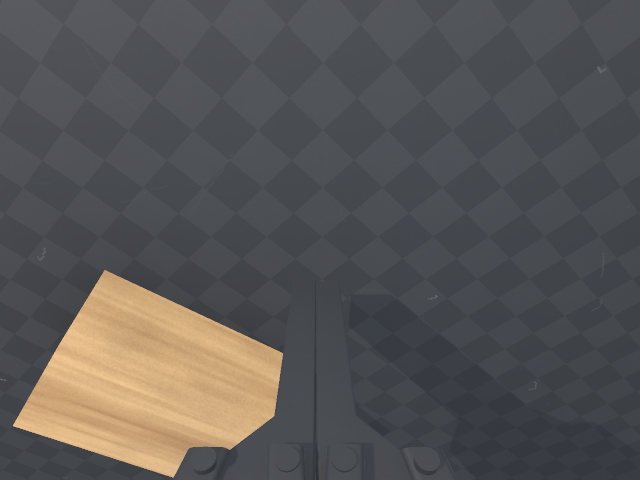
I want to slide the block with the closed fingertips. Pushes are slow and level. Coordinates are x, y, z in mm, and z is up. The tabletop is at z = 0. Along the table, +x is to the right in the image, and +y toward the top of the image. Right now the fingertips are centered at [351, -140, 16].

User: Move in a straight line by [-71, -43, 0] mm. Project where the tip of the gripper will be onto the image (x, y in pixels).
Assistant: [109, 392]

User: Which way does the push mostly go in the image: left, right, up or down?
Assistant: left

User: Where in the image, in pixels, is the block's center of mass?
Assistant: [171, 390]

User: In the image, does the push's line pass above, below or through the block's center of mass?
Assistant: Above it

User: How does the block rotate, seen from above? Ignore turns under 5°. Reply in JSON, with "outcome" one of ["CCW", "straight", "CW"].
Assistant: {"outcome": "CCW"}
